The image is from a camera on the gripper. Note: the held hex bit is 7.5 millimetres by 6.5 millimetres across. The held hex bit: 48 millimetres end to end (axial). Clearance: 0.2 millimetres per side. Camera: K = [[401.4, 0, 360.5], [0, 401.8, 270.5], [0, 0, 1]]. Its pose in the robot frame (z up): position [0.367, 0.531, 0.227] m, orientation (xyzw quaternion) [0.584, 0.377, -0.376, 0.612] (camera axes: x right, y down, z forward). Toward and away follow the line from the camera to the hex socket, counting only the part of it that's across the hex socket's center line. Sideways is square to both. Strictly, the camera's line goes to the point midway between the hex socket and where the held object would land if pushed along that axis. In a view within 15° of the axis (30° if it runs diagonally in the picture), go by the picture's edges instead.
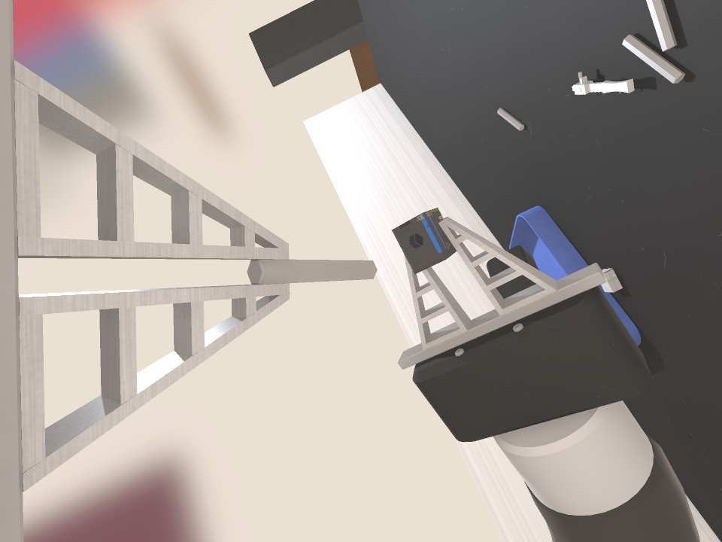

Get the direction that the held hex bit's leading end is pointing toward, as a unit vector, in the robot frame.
[0.28, -0.79, -0.55]
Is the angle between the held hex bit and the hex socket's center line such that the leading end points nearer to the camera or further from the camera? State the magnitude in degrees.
5° nearer
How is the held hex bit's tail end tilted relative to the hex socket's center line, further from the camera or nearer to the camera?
further
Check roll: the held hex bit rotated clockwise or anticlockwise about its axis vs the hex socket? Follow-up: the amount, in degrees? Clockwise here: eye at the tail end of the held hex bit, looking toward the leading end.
22° clockwise
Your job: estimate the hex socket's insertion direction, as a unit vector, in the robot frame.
[0.00, -0.88, -0.48]
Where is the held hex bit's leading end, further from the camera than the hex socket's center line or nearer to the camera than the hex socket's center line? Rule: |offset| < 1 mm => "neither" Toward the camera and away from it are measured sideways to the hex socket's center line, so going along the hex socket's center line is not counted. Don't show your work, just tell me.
nearer
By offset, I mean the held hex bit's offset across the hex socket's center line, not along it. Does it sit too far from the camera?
No.
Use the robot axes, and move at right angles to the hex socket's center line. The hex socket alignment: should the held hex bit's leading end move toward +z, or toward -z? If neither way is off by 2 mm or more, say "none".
+z
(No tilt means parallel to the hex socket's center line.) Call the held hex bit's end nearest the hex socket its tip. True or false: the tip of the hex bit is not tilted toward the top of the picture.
True
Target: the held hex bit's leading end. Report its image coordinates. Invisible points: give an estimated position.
(369, 269)
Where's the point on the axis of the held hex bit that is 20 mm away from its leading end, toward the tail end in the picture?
(330, 270)
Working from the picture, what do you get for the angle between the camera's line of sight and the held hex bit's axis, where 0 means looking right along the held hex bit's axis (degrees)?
38
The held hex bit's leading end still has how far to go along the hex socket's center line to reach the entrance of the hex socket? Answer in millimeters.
61.5 mm
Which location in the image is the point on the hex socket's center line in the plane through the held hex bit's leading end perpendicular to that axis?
(358, 271)
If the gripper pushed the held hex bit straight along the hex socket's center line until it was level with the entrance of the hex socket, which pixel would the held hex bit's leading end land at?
(425, 239)
